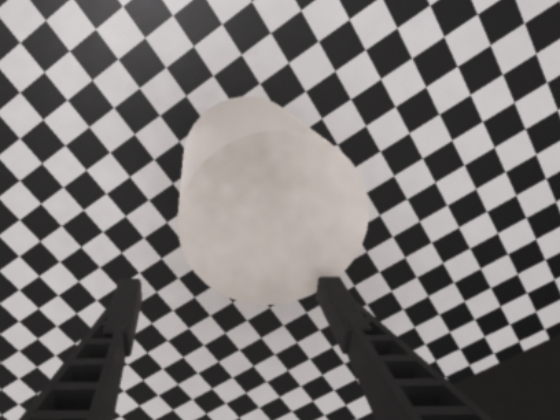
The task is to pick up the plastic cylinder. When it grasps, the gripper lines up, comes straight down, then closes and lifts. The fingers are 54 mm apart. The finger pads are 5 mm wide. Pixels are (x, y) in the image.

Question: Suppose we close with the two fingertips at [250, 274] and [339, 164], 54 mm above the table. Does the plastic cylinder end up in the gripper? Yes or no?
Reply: No
